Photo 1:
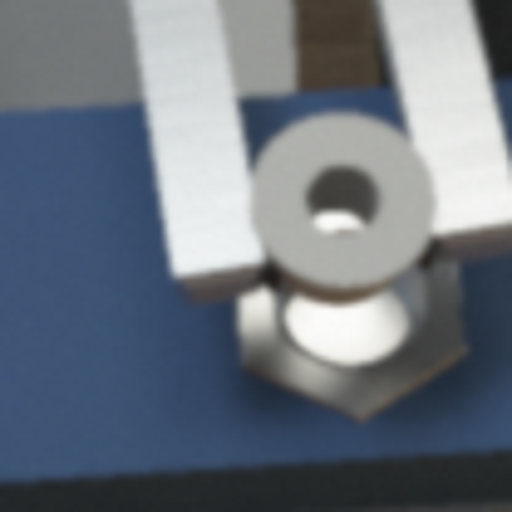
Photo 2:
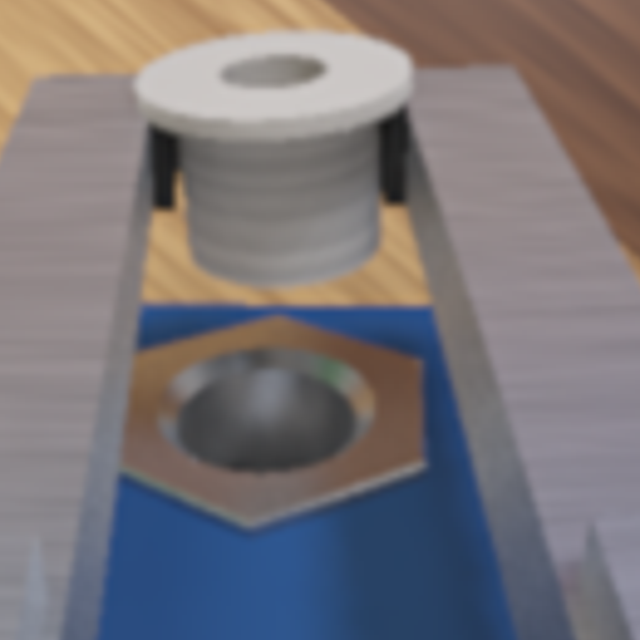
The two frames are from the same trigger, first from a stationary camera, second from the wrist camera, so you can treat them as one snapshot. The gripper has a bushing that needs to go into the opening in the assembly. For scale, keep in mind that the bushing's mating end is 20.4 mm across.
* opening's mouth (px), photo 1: (349, 297)
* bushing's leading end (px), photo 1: (335, 246)
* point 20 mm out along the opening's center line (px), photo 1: (353, 249)
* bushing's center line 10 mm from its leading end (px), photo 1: (339, 221)
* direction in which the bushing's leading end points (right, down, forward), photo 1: [-0.02, 0.46, 0.89]
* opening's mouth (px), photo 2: (265, 406)
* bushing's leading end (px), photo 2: (284, 241)
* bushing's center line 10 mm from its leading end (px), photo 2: (279, 154)
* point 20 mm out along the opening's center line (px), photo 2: (259, 252)
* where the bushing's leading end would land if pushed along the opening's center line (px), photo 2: (289, 407)
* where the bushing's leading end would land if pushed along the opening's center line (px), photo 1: (332, 297)
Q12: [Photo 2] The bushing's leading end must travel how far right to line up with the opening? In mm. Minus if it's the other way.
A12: -2.7
